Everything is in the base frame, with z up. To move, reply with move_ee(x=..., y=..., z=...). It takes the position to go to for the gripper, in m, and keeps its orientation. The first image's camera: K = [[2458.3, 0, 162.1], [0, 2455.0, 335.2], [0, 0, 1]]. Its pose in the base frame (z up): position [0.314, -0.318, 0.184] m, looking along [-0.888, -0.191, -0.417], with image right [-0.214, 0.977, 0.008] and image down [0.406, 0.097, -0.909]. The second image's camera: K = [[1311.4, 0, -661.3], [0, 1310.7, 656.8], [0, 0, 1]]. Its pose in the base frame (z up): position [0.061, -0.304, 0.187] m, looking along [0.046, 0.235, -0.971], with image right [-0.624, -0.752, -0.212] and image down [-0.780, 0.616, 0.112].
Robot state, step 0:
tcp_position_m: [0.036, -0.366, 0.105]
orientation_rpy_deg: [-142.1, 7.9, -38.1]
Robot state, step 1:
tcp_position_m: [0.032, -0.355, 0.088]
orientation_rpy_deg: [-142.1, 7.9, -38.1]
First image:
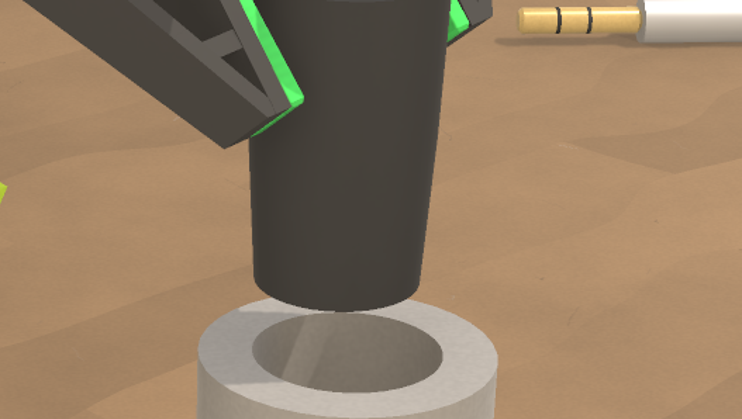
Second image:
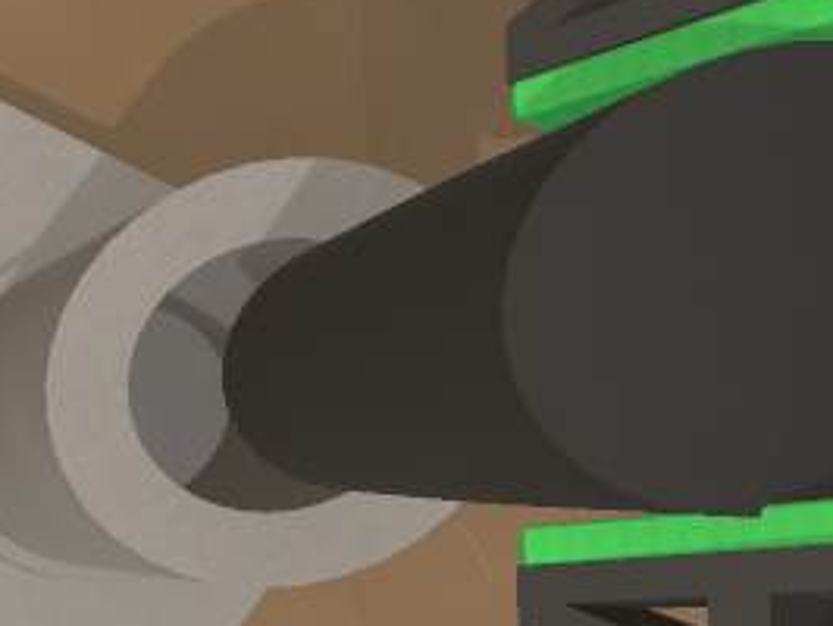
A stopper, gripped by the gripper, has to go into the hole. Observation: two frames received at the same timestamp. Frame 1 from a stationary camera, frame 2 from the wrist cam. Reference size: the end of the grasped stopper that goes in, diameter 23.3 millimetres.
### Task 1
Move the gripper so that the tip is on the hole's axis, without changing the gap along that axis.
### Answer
move_ee(x=0.033, y=-0.353, z=0.088)
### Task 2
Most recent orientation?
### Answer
[-142.1, 7.9, -38.1]
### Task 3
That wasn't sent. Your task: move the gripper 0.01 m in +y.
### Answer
move_ee(x=0.032, y=-0.345, z=0.088)
